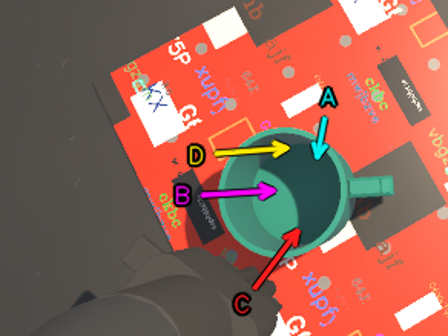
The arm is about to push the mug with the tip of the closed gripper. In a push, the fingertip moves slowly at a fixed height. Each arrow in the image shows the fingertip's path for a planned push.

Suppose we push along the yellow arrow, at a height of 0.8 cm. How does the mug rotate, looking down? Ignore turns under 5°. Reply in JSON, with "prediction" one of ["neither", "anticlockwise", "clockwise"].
{"prediction": "clockwise"}
